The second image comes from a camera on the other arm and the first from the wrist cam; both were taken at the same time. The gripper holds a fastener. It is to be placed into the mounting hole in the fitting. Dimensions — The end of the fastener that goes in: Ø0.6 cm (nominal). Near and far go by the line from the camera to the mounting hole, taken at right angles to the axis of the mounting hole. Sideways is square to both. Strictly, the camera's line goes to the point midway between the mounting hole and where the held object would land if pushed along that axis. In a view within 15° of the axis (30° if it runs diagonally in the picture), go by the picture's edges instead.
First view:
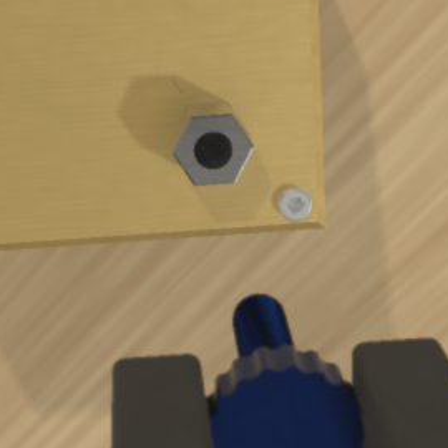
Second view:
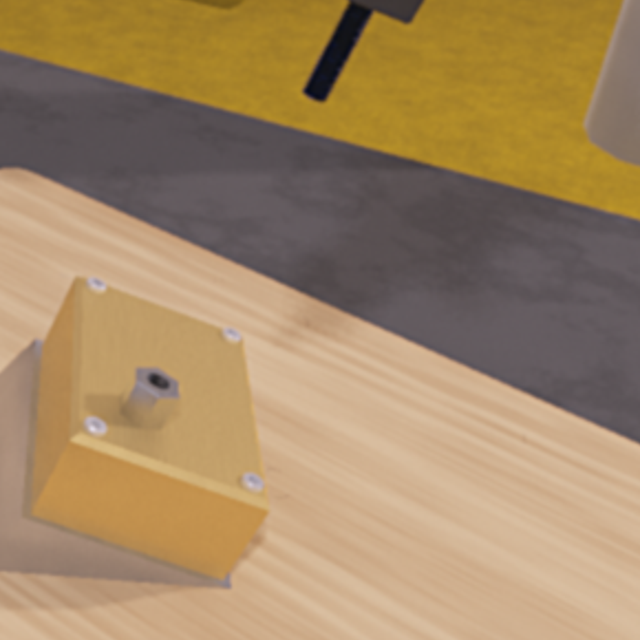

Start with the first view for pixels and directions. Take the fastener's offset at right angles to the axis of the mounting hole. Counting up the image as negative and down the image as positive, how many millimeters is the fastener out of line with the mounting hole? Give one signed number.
+1.0 mm
